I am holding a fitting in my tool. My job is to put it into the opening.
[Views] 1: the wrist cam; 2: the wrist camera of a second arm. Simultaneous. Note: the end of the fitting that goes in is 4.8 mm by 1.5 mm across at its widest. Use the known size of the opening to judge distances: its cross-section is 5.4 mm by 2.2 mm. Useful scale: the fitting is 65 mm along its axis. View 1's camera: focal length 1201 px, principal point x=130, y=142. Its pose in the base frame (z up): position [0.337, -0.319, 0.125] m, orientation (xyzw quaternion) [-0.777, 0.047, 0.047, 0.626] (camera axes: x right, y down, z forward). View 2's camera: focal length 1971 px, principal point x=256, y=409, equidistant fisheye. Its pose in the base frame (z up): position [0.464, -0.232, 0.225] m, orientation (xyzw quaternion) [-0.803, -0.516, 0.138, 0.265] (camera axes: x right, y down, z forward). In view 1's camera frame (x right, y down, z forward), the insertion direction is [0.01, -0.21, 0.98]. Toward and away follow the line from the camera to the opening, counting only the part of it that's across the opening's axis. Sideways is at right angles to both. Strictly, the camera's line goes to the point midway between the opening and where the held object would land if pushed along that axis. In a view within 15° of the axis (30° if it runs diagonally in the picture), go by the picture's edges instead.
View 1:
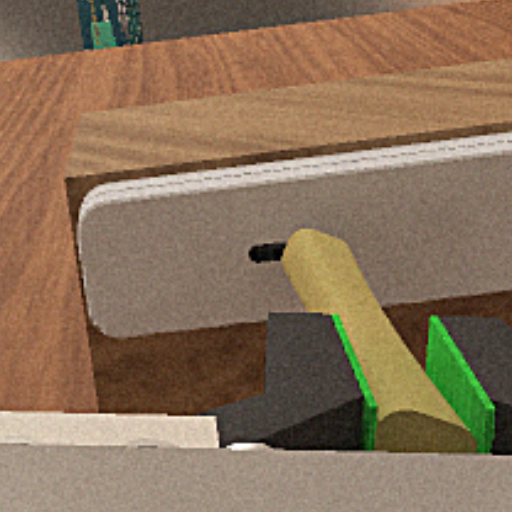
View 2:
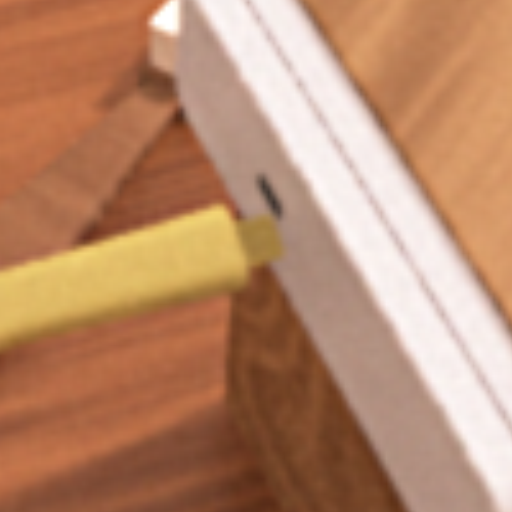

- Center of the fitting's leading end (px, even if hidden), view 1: x=311, y=248
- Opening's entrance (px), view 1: x=270, y=252
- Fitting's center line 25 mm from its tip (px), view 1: x=341, y=305
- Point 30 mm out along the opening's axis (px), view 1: x=299, y=337
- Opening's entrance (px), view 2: x=269, y=196
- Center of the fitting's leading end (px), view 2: x=276, y=235
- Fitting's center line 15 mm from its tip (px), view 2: x=135, y=274
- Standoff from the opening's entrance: 1.6 mm
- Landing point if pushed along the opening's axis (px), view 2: x=291, y=231
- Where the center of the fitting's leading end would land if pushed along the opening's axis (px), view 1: x=309, y=244
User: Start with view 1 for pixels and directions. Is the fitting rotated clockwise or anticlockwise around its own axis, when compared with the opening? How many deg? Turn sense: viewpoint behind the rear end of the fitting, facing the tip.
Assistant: Clockwise, 27°
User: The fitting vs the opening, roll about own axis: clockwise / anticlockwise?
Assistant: Clockwise
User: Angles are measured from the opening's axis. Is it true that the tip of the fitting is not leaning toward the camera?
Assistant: Yes
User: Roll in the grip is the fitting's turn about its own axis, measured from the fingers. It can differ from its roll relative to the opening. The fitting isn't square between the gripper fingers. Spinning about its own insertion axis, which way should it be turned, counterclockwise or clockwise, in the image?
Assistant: counterclockwise
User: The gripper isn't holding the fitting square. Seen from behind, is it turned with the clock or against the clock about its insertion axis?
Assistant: It's turned with the clock.
